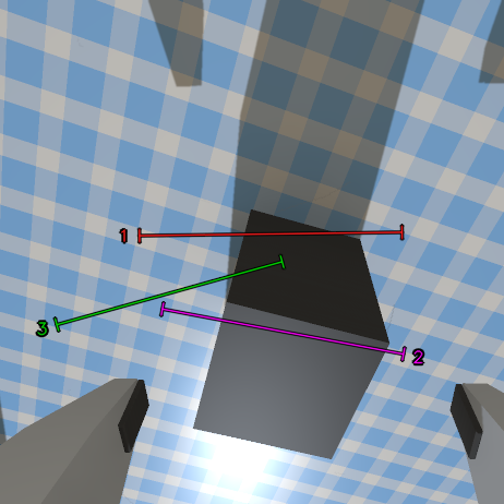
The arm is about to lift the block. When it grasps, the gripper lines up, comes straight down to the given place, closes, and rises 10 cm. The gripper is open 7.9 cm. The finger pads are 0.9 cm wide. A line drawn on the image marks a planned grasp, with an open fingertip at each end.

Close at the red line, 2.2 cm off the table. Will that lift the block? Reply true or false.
true
